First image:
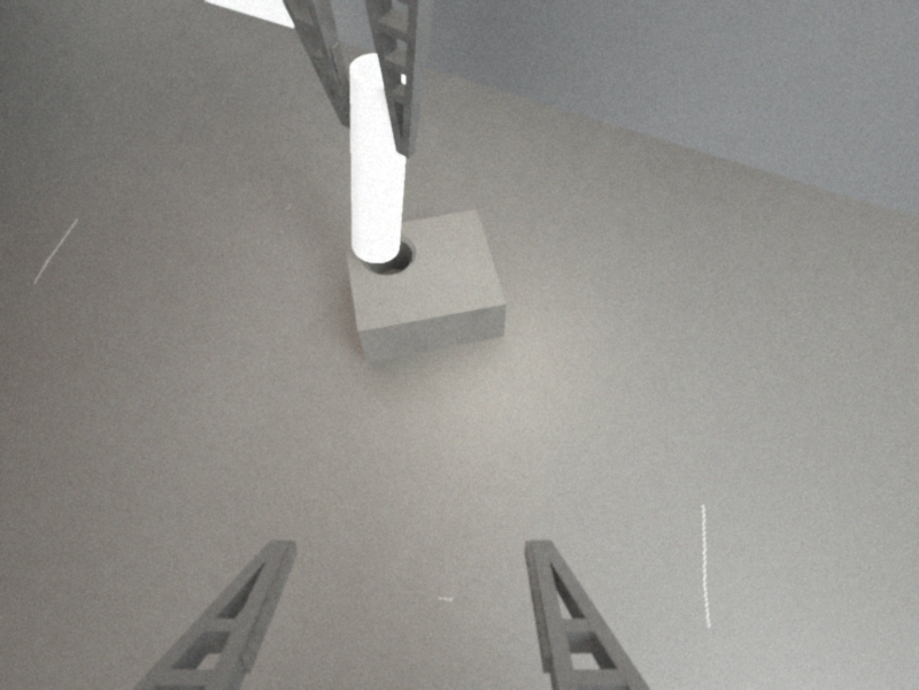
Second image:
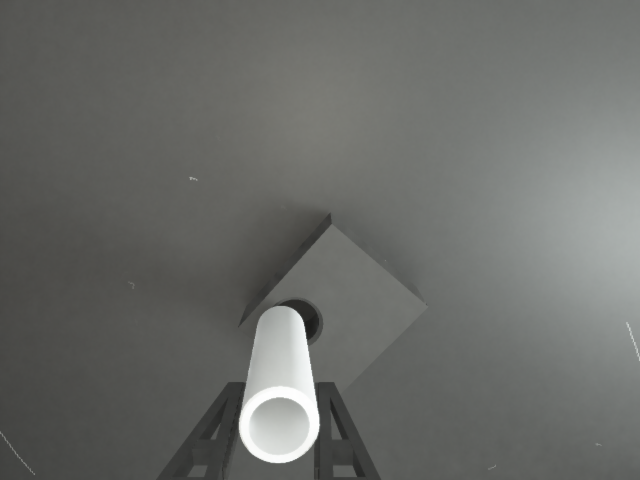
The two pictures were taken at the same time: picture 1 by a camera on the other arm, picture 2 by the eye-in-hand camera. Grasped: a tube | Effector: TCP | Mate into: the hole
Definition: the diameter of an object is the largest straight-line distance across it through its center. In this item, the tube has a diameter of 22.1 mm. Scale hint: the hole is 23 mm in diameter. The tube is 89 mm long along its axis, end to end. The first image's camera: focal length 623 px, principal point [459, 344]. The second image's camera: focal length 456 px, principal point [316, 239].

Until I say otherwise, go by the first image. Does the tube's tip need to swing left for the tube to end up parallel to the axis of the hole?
no
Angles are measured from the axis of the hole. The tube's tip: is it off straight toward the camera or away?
Toward, by 2°.
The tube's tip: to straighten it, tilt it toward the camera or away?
Away, by 2°.
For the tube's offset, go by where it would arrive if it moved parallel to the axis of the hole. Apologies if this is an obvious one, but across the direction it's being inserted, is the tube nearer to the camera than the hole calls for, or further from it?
further
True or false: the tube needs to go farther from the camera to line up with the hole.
False
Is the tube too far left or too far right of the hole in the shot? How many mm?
Left, 5.3 mm
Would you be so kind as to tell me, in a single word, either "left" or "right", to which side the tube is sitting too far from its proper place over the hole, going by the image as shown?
left
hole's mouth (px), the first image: [388, 253]
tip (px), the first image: [375, 245]
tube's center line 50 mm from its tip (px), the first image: [378, 158]
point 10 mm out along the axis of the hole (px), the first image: [385, 239]
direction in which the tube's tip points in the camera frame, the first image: [-0.13, 0.59, 0.79]
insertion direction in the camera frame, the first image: [0.02, 0.54, 0.84]
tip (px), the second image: [280, 328]
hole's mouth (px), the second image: [294, 323]
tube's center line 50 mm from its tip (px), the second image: [280, 370]
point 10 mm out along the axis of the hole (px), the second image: [293, 333]
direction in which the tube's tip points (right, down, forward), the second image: [-0.07, -0.10, 0.99]
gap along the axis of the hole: 2.8 mm
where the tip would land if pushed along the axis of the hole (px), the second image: [281, 326]
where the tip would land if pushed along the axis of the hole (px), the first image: [376, 249]
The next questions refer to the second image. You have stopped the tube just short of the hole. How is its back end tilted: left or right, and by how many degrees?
Right, 3°
